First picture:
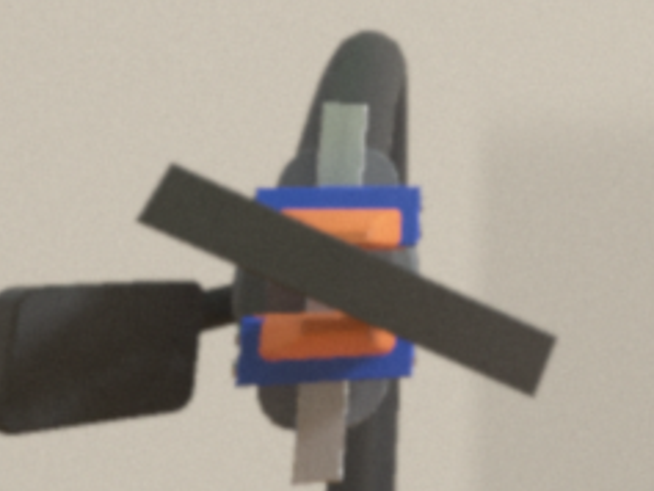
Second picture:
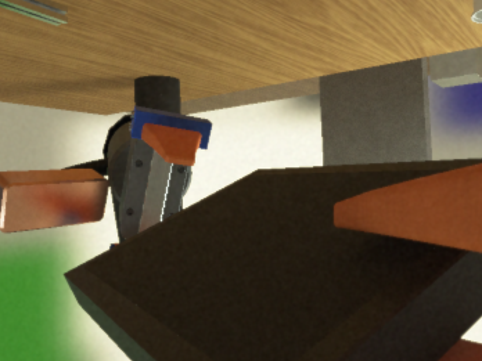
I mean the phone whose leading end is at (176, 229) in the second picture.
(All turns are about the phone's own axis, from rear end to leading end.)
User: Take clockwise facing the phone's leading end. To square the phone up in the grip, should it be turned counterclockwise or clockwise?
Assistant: Counterclockwise
